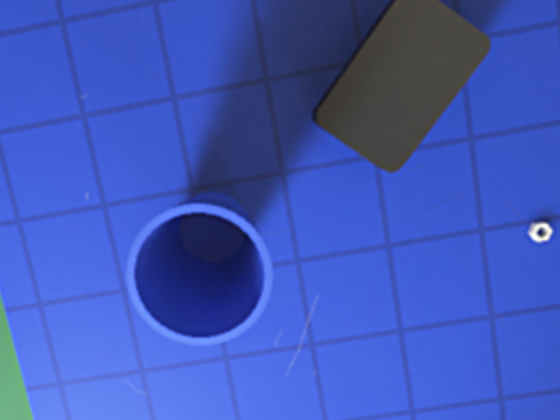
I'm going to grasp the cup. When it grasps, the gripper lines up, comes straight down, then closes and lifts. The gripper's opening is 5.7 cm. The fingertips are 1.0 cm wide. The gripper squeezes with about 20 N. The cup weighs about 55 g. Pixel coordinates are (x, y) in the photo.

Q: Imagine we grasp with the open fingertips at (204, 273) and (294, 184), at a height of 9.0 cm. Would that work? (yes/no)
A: yes
